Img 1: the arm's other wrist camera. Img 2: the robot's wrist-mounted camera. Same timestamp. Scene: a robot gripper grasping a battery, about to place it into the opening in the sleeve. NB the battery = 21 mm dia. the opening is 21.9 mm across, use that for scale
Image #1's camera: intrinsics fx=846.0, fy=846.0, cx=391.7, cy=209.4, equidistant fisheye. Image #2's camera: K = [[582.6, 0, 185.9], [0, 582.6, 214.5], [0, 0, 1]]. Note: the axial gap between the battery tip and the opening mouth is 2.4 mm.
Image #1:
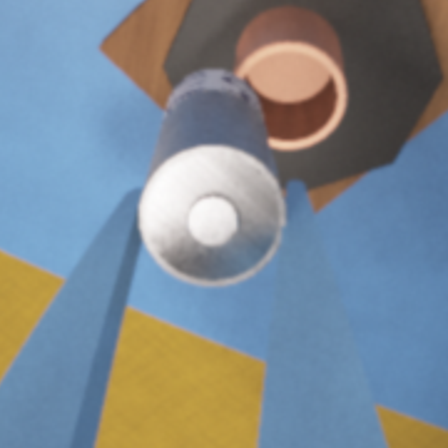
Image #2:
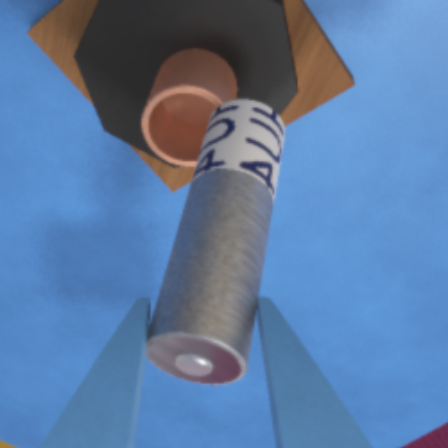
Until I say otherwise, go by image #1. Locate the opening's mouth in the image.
(288, 97)

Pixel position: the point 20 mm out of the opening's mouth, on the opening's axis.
(288, 137)

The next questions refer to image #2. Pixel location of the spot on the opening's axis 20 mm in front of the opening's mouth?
(177, 167)

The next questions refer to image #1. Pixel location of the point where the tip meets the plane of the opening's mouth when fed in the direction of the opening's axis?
(214, 111)

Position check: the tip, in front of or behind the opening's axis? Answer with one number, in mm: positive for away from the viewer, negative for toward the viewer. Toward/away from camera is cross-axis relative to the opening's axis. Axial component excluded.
5

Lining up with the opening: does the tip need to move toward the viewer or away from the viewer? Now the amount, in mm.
5 mm toward

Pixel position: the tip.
(213, 116)

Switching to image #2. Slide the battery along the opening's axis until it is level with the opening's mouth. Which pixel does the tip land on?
(246, 125)

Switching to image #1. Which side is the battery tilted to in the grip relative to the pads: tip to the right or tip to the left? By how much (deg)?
11.7° left

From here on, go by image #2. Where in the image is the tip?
(246, 129)

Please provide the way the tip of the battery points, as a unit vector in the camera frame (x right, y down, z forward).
[0.21, -0.75, 0.63]

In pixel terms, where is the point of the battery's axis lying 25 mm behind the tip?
(231, 196)

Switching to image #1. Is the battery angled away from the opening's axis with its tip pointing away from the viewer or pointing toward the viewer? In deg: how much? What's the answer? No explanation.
13.1° away

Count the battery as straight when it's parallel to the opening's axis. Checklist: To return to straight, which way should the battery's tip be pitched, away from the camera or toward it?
The tip should be pitched 13.1° toward the camera.

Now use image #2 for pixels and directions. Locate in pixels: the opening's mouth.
(186, 128)

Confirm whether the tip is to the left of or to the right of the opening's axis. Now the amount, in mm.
16 mm right

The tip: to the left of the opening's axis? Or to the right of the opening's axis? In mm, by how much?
16 mm right

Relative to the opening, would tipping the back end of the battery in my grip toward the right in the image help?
Yes
